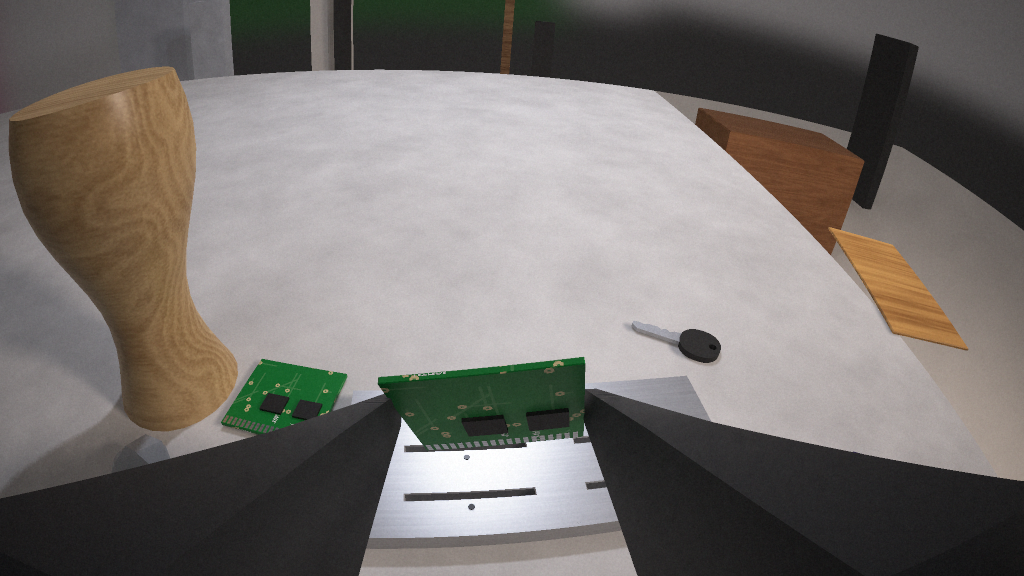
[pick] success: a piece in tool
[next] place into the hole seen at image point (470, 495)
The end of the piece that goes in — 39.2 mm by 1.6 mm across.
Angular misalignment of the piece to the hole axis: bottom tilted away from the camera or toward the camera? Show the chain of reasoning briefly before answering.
Bottom at (504, 442)
30 mm back along its center line: (484, 388)
If it were straight, that would be at (513, 351)
The difference has a component of 31.3 px toward the camera
At about 3.38 px/mm, that's 31.3 / 3.38 = 9.3 mm
Its top leans asin(9.3 / 30) = 18° that way, so its bottom points away from the camera
Final answer: Away
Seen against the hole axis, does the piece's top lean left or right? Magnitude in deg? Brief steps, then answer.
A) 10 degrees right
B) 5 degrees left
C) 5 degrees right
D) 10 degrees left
Bottom at (504, 442)
30 mm back along its center line: (484, 388)
If it were straight, that would be at (513, 351)
The difference has a component of 26.8 px left
At about 4.97 px/mm, that's 26.8 / 4.97 = 5.4 mm
Its top leans asin(5.4 / 30) = 10° that way, so its bottom points right
Final answer: D
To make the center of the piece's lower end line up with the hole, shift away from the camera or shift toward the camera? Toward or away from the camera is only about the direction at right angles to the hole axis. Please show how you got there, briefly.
Bottom at (504, 442), hole at (470, 495)
Gap along the axis ≈ 34.0 mm
Pushed straight in, it lands at (496, 511)
Its miss has a component of 14.2 px toward the camera
Scale that way ≈ 2.75 px/mm
Offset = 14.2 / 2.75 = 5.2 mm
Final answer: Away
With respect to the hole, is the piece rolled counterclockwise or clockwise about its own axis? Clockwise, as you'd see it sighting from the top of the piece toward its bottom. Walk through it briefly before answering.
Across its bottom, its midline runs from (427, 447) to (582, 433)
Matched to the hole, that would run from (427, 453) to (581, 427)
So it's rolled about 5° clockwise
Final answer: Clockwise
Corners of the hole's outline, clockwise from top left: (404, 494), (534, 487), (535, 494), (404, 500)
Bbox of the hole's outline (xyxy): [404, 487, 535, 500]
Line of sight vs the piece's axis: 22 degrees
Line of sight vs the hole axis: 32 degrees
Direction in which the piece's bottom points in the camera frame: [0.11, 0.62, 0.78]
